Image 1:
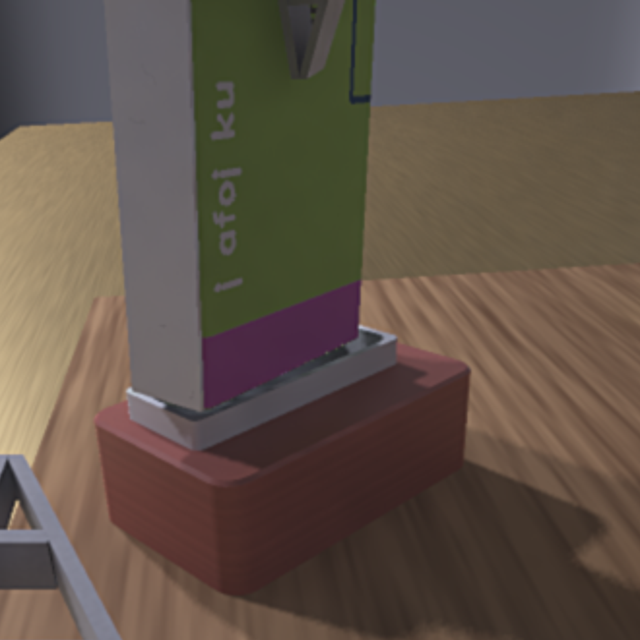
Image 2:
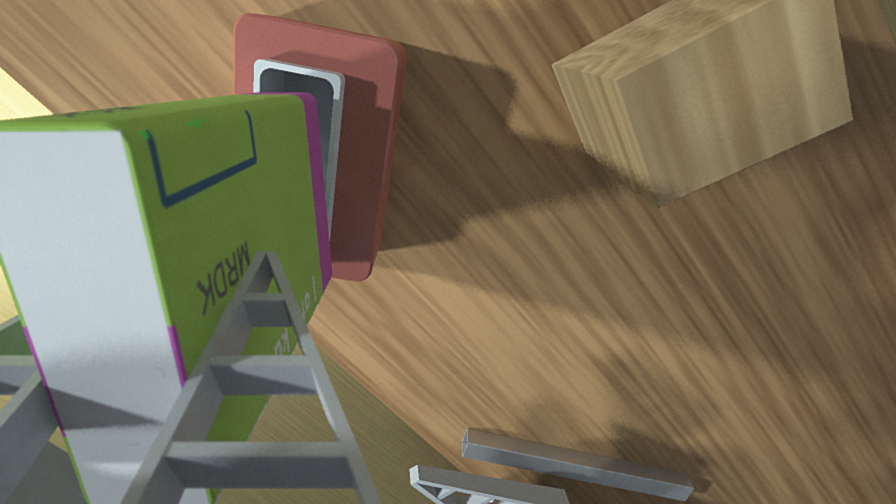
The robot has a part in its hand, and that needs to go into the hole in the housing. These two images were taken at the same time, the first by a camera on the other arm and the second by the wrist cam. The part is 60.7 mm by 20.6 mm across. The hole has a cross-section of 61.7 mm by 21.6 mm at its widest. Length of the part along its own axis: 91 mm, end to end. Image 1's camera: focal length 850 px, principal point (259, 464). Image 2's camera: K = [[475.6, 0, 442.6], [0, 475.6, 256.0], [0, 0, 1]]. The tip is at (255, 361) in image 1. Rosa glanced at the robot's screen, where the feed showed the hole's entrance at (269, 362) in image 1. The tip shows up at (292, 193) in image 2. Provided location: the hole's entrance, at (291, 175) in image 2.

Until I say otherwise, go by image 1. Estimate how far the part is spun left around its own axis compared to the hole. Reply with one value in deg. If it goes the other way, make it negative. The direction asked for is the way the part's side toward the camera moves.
-11

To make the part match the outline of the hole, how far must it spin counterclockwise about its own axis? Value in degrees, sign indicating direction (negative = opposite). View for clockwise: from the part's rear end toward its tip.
-11

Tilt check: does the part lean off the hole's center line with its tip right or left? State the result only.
left

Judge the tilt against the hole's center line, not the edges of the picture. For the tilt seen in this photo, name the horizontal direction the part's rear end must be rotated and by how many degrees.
Left, 3°

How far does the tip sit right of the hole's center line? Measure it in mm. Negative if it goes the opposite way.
-3

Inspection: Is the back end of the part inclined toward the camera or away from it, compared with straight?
The back end is inclined 2° away from the camera.

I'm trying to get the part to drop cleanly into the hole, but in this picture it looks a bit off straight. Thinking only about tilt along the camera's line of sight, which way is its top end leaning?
Away from the camera

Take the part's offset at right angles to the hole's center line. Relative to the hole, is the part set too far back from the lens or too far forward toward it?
Too far forward toward the lens, 4 mm.

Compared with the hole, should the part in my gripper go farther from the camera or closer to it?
It should go farther from the camera.

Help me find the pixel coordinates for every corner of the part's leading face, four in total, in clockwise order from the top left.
(130, 390), (295, 323), (361, 336), (203, 412)

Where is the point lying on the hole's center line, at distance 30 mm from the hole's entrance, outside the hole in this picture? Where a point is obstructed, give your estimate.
(263, 232)

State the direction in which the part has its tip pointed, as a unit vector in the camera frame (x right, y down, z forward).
[0.00, 0.90, 0.44]

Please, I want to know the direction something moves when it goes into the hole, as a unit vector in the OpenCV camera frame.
[0.05, 0.88, 0.48]

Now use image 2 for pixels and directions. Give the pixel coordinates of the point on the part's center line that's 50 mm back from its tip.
(228, 247)

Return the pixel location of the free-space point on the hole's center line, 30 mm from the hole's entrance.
(258, 205)

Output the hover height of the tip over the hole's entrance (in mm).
2 mm

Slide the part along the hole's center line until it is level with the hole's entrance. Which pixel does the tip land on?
(294, 191)

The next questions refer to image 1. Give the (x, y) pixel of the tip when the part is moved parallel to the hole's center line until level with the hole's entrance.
(256, 369)

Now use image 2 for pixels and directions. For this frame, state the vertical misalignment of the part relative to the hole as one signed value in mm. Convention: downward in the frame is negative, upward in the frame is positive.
-5 mm
